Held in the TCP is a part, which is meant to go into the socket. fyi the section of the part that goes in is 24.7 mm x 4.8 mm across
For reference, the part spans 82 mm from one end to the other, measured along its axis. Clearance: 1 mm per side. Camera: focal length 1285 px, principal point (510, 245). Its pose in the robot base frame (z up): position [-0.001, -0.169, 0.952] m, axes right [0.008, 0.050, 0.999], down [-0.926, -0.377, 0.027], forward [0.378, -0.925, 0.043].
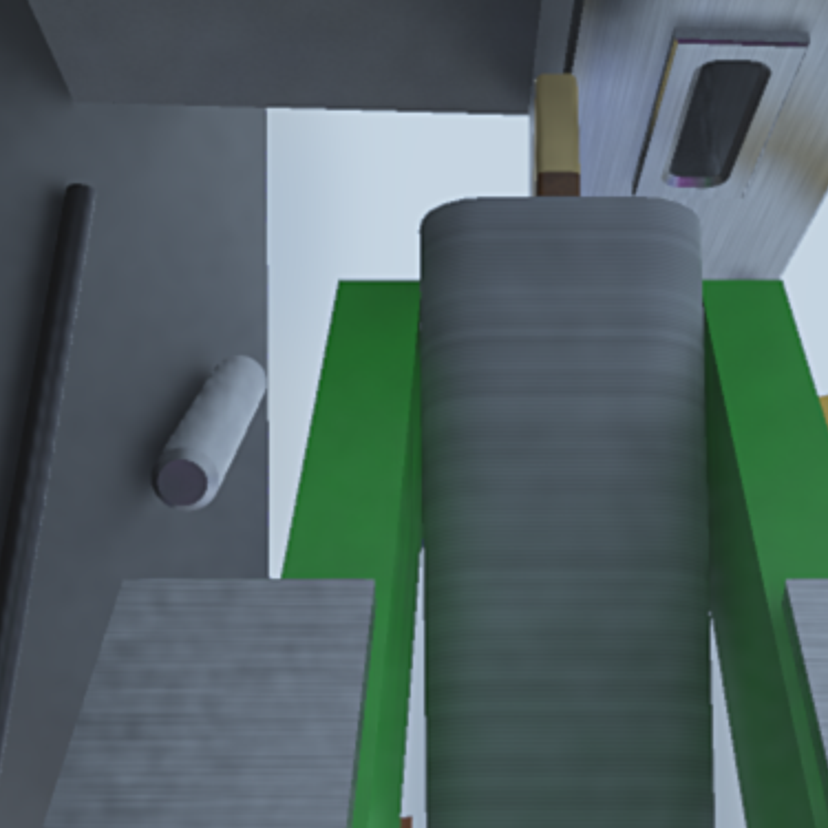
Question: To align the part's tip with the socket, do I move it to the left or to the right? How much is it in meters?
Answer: Right, 0.0190 m
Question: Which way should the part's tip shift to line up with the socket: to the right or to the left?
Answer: Right
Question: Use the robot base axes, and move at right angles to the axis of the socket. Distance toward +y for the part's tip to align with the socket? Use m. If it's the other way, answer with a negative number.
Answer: 0.0006
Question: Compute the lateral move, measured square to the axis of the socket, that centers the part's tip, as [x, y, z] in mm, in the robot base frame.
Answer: [0.0, 0.6, 19.2]
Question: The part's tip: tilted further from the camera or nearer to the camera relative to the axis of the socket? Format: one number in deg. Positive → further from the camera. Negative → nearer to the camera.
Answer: 0
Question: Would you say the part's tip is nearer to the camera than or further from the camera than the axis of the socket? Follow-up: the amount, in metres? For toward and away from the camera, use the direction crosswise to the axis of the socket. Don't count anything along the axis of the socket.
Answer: Nearer, 0.0025 m
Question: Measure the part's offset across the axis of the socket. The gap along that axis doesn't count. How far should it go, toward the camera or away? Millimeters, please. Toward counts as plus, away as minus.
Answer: -2.5 mm
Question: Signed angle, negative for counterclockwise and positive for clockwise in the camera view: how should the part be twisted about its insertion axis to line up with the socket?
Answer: 3°
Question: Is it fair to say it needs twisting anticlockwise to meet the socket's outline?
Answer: No
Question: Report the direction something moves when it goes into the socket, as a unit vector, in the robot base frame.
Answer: [1.00, -0.08, 0.00]
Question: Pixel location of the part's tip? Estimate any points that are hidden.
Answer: (553, 130)
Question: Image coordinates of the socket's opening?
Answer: (712, 129)
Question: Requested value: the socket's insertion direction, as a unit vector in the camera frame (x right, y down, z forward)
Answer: [0.00, -0.89, 0.45]
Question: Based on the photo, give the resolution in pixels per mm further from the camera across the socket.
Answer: 4.4
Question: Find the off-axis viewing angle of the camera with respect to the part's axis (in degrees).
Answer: 58°
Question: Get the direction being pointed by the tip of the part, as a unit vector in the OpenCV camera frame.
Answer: [0.00, -0.89, 0.45]
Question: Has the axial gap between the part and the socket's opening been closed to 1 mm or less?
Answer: Yes
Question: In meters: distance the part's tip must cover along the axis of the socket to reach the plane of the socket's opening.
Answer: 0.0004 m
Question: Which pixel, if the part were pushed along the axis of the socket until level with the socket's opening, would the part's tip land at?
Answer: (553, 127)
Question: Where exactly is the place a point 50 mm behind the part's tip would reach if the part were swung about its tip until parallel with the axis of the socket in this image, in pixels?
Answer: (558, 545)
